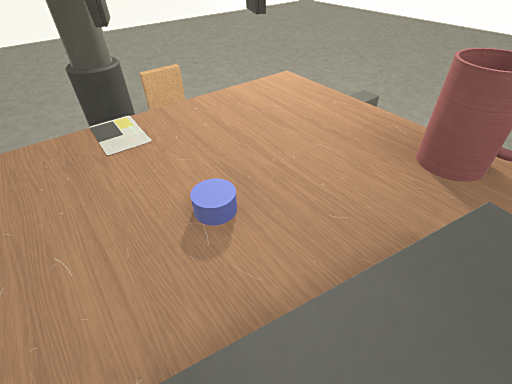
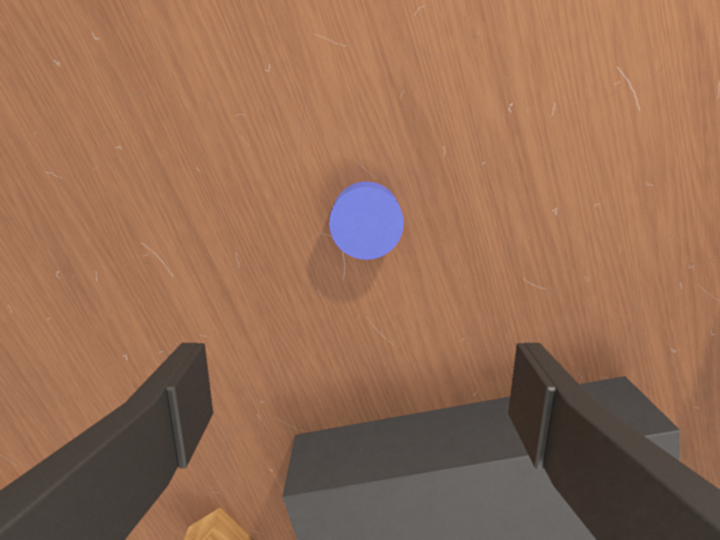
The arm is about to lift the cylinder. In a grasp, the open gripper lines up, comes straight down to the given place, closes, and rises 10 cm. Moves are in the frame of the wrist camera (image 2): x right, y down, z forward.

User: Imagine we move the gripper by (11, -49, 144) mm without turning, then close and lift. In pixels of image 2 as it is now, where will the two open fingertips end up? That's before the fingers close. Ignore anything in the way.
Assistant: (312, 232) and (447, 232)

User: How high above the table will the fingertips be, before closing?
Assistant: 5 mm

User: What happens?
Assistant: It's held firmly, and lifts cleanly.

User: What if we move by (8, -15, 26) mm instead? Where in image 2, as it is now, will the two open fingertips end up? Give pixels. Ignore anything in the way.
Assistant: (262, 310) and (508, 310)

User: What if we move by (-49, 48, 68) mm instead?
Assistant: (144, 457) and (334, 457)
